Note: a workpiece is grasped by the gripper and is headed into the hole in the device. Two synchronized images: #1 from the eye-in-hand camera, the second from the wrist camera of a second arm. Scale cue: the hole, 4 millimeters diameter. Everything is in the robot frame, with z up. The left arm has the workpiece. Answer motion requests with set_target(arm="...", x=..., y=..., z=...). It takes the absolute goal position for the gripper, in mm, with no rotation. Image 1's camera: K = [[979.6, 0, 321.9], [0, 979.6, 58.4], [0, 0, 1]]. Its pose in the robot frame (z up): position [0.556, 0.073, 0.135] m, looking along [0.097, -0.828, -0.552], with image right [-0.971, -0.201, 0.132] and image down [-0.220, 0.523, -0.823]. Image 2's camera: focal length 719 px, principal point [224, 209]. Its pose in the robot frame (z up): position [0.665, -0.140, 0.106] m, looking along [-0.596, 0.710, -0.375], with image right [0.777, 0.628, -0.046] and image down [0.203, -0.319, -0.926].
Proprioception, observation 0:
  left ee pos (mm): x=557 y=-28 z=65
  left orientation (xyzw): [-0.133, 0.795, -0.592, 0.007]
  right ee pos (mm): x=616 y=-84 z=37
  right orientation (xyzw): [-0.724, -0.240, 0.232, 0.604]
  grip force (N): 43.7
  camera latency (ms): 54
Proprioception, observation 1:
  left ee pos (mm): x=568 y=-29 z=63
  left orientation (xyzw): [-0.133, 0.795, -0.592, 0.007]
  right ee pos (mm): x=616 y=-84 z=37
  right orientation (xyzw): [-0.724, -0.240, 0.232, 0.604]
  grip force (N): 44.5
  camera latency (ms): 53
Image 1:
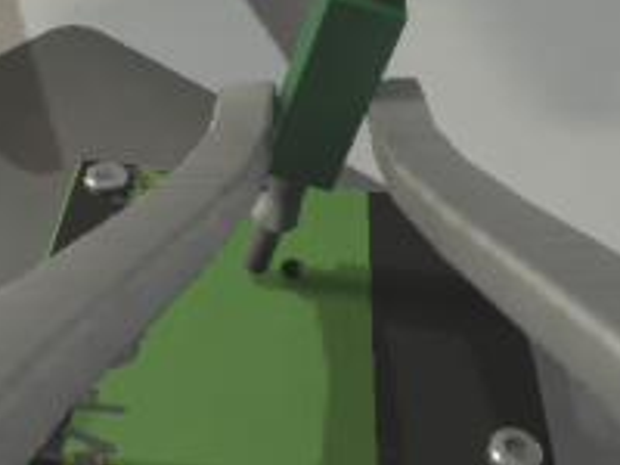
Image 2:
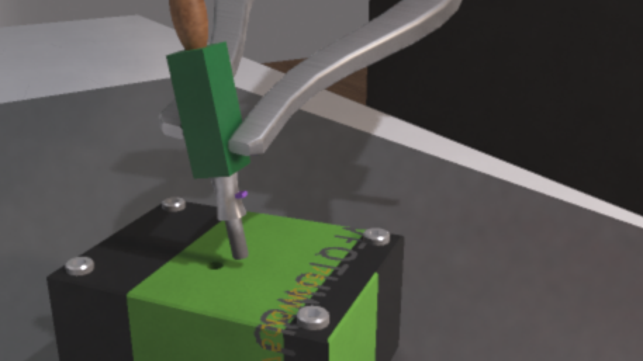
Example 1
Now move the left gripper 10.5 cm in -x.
set_target(arm="left", x=463, y=-29, z=63)
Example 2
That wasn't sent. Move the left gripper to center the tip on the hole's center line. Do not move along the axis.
set_target(arm="left", x=563, y=-32, z=63)
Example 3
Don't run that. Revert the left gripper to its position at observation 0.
set_target(arm="left", x=557, y=-28, z=65)
